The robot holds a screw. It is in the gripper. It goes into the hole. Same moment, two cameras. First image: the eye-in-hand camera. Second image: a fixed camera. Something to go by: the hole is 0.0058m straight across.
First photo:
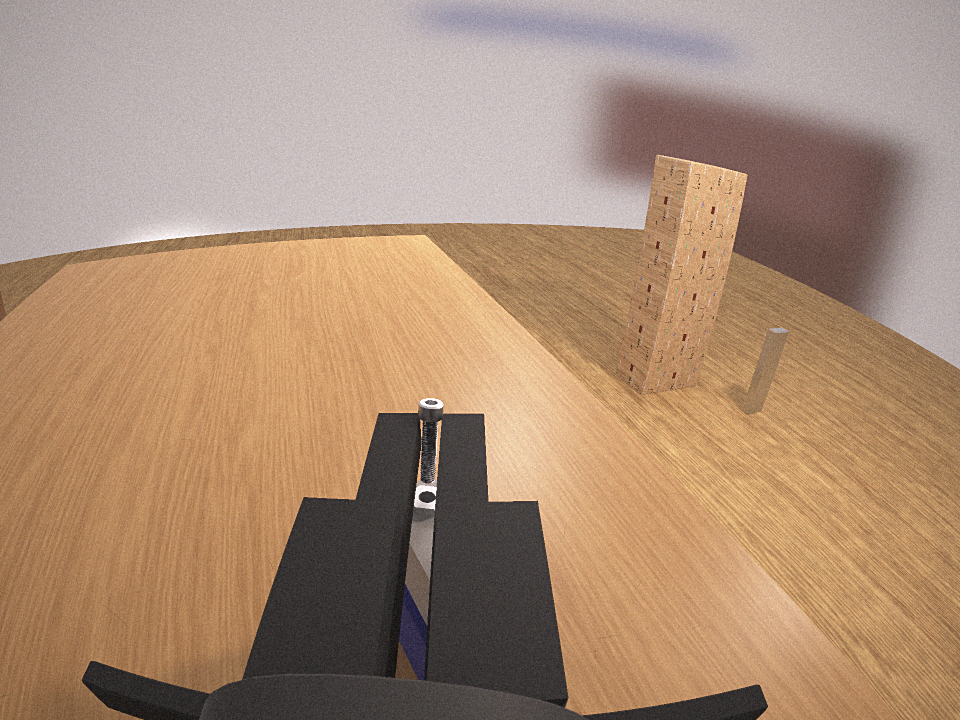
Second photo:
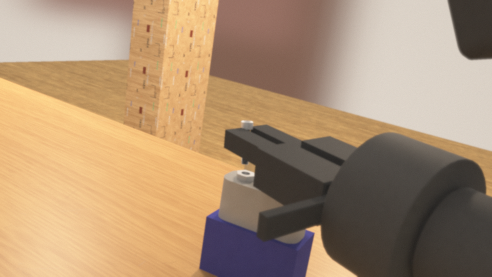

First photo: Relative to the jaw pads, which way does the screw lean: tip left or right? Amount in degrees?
left, 4 degrees
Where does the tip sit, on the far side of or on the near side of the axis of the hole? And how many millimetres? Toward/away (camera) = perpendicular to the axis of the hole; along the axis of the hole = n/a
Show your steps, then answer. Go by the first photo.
The first photo: tip at [427, 480], hole at [427, 496]
The second photo: tip at [244, 164], hole at [245, 173]
Let g be the gap along the axis, d the offset away from the first photo's camera, and s the offset to the right in the first photo
s ≈ 0.0 mm
In the first photo it looks 5.5 mm out along the axis: 0.74 g + 0.68 d = 5.5
In the second photo it looks -1.6 mm across the axis (right is positive): -0.68 d + 0.74 s = -1.6
Solving: g = 5.3 mm, d = 2.4 mm
Answer: far side, 2.4 mm
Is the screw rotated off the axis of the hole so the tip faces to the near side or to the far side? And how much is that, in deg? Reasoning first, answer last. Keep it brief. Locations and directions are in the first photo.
If it were straight, the screw would be seen about 49° from end-on
It's seen about 59° from end-on
Its tail end leans 59 - 49 = 10° to the far side, so its tip points to the near side
Answer: near side, 10 degrees
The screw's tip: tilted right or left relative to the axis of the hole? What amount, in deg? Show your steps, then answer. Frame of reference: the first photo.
Tip at [427, 480]
20 mm back along its center line: [430, 425]
If it were straight, that would be at [428, 430]
The difference has a component of 1.0 px right
At about 3.25 px/mm, that's 1.0 / 3.25 = 0.3 mm
Its tail end leans asin(0.3 / 20) = 1° that way, so its tip points left
Answer: left, 1 degree
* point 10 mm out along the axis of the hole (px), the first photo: [427, 473]
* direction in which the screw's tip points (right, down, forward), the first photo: [-0.09, 0.95, 0.30]
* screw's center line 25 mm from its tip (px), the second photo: [246, 125]
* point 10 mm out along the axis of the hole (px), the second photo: [248, 158]
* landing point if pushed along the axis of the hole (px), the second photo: [243, 171]
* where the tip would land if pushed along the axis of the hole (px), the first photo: [427, 492]
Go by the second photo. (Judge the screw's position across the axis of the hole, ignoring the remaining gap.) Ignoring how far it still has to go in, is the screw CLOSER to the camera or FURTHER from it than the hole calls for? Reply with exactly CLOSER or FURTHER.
FURTHER
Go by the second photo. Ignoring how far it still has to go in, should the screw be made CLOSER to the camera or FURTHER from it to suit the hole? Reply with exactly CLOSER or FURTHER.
CLOSER
